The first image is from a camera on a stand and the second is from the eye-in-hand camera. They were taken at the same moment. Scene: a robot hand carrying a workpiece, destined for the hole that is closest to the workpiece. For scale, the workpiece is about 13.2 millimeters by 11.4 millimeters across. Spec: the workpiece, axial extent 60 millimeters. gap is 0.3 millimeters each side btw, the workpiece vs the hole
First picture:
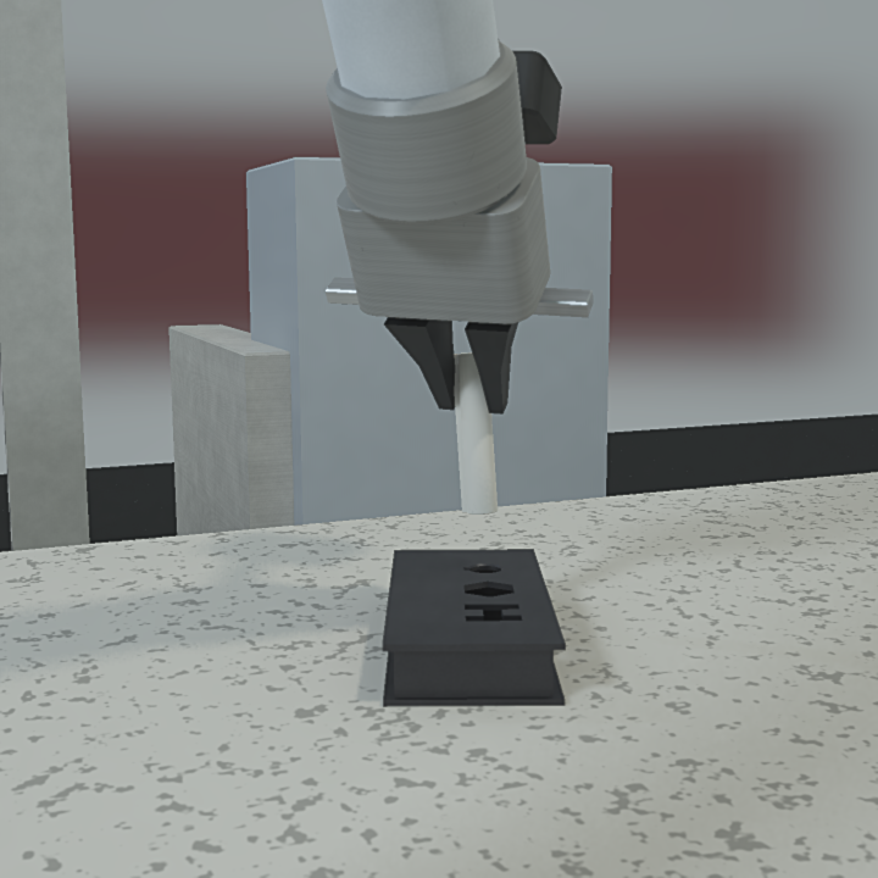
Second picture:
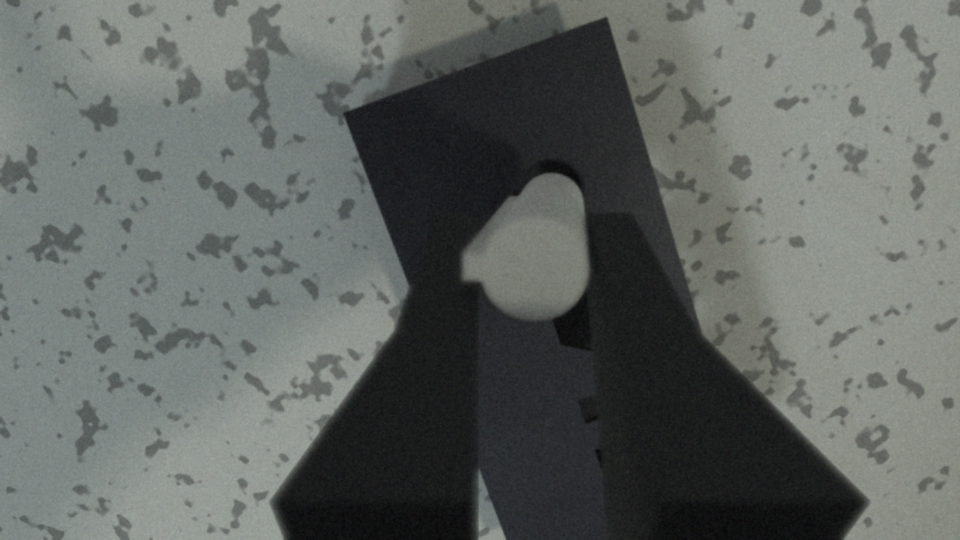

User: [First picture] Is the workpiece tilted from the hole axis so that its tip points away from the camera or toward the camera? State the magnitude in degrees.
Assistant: 4° toward
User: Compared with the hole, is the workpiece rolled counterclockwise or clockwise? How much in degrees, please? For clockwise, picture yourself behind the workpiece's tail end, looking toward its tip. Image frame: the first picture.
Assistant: 19° clockwise
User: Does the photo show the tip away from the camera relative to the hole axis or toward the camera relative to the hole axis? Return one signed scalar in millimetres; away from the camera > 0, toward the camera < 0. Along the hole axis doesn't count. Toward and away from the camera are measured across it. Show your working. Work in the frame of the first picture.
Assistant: Tip at (482, 512), hole at (485, 568)
Gap along the axis ≈ 21.4 mm
Pushed straight in, it lands at (482, 567)
Its miss has a component of 0.5 px away from the camera
Scale that way ≈ 0.7 px/mm
Offset = 0.5 / 0.7 = 0.7 mm
Answer: 0.7
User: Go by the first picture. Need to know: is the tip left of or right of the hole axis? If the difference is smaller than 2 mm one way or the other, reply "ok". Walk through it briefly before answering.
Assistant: Tip at (482, 512), hole at (485, 568)
Gap along the axis ≈ 21.4 mm
Pushed straight in, it lands at (482, 567)
Its miss has a component of 3.0 px left
Scale that way ≈ 2.66 px/mm
Offset = 3.0 / 2.66 = 1.1 mm
Answer: ok
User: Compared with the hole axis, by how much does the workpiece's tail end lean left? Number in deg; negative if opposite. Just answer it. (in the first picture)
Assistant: 4
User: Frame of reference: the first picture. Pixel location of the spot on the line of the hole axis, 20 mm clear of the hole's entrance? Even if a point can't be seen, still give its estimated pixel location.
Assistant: (485, 516)
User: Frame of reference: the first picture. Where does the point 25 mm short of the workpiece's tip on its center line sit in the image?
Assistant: (478, 445)
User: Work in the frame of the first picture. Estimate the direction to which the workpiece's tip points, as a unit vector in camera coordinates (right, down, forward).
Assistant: [0.07, 0.99, 0.09]
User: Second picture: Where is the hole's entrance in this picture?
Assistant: (552, 190)
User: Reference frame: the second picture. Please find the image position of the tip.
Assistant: (551, 205)
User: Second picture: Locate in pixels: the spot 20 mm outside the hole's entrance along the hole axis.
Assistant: (558, 206)
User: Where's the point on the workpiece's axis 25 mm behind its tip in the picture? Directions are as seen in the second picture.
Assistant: (546, 224)
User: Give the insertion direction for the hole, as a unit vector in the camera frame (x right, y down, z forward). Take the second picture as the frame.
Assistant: [0.04, -0.24, 0.97]
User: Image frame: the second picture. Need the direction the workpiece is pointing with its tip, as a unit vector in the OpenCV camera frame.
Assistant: [0.12, -0.19, 0.97]
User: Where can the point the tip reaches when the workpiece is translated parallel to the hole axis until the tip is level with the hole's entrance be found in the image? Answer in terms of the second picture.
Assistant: (546, 188)
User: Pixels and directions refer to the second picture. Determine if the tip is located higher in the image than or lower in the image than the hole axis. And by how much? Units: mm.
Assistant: 0.4 mm higher
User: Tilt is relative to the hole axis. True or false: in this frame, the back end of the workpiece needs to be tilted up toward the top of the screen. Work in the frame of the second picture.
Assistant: False
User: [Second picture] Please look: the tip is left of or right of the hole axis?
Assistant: left
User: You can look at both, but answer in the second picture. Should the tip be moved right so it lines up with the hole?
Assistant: yes
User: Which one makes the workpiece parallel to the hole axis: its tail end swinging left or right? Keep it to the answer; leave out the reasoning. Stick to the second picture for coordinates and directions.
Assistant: right
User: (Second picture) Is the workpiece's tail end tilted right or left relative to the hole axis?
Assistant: left
